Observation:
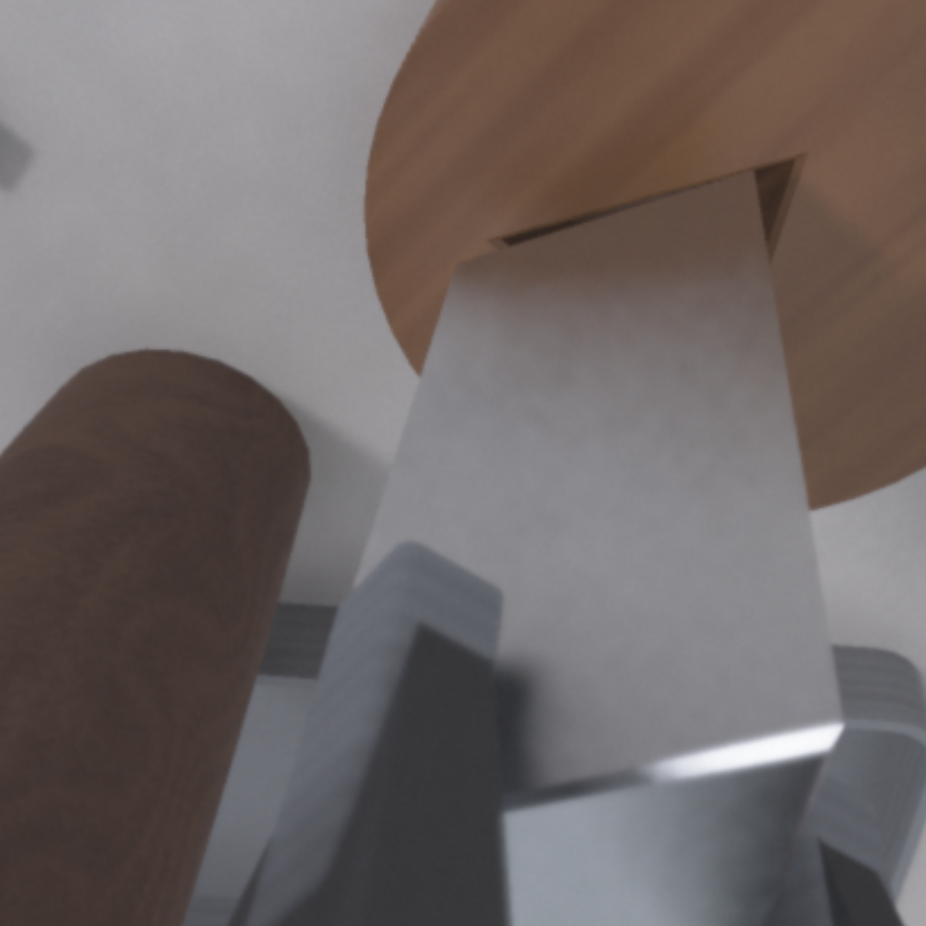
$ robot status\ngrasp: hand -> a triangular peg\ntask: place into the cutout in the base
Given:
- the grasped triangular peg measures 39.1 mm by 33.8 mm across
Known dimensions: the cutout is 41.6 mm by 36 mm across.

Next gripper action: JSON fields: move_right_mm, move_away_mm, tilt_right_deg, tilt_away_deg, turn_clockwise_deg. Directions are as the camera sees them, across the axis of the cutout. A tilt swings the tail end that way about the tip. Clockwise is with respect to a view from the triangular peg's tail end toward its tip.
{"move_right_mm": 4.9, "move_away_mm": 5.6, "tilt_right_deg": 2, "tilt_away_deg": -1, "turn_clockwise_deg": 4}
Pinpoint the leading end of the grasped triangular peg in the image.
[633, 287]
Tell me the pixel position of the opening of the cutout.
[670, 276]
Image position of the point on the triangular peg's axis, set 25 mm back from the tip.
[627, 420]
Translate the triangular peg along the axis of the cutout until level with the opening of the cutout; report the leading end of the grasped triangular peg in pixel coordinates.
[632, 243]
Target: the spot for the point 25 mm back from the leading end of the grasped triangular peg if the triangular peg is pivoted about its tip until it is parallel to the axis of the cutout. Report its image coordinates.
[637, 415]
